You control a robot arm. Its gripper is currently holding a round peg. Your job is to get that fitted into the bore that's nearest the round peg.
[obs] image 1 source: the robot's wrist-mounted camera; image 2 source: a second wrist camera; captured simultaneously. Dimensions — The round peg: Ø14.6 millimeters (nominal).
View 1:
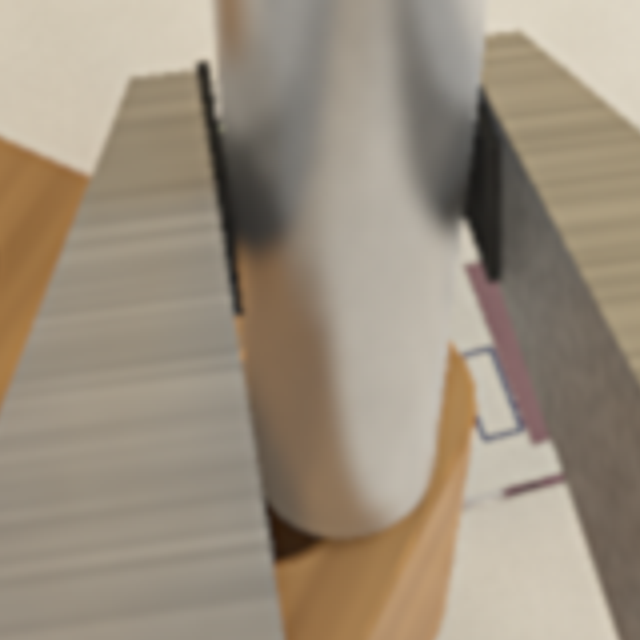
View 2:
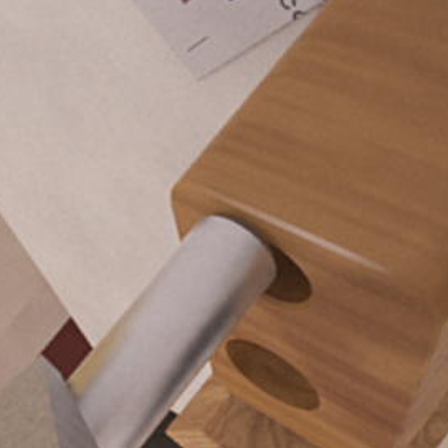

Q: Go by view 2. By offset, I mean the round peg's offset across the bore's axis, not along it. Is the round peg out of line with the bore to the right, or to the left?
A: left
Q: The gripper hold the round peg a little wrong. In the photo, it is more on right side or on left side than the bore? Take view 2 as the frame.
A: Left side
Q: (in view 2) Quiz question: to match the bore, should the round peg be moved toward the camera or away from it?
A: Away from it
